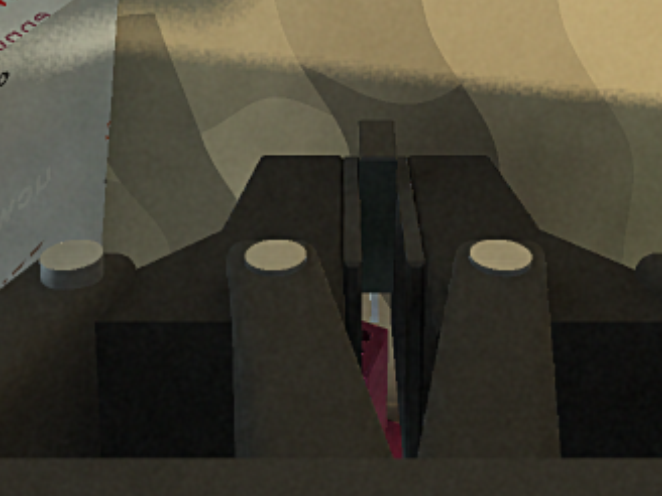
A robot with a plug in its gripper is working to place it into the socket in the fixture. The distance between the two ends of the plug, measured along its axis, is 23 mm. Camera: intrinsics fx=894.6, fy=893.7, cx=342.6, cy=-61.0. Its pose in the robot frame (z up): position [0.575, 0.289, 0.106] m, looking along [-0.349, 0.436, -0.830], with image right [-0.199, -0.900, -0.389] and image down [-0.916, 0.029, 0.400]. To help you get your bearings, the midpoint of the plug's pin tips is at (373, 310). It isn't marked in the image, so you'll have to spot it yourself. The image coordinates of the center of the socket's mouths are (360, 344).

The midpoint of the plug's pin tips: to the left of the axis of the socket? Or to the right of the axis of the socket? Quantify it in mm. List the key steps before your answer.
Tip at (373, 310), socket at (360, 344)
Gap along the axis ≈ 5.9 mm
Pushed straight in, it lands at (373, 348)
Its miss has a component of 12.3 px to the right
Scale that way ≈ 9.01 px/mm
Offset = 12.3 / 9.01 = 1.4 mm
So: 1.4 mm right
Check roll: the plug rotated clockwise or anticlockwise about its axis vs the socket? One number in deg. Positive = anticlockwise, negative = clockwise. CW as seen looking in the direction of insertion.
23
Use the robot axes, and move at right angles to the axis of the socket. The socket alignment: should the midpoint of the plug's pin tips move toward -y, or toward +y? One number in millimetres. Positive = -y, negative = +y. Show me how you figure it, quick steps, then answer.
Move to the right ≈ -1.4 mm, along [-0.20, -0.91, -0.35]
Move away from the viewer ≈ 0.5 mm, along [0.08, 0.35, -0.94]
y: -1.4 × -0.91 + 0.5 × 0.35 = 1.4 mm
So: -1.4
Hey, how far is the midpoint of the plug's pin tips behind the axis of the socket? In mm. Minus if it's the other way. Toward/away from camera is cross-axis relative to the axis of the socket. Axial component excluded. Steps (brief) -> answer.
Tip at (373, 310), socket at (360, 344)
Gap along the axis ≈ 5.9 mm
Pushed straight in, it lands at (373, 348)
Its miss has a component of 3.8 px toward the viewer
Scale that way ≈ 7.59 px/mm
Offset = 3.8 / 7.59 = 0.5 mm
So: -0.5
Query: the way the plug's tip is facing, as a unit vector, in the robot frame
[-0.98, 0.22, 0.00]
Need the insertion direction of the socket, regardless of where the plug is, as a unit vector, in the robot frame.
[-0.98, 0.22, 0.00]
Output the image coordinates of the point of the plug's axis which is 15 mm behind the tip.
(376, 202)
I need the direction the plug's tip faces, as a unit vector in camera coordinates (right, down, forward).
[0.00, 0.90, 0.43]
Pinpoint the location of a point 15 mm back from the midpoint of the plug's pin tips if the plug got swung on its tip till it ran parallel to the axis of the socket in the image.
(376, 202)
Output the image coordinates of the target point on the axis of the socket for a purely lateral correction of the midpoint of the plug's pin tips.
(361, 306)
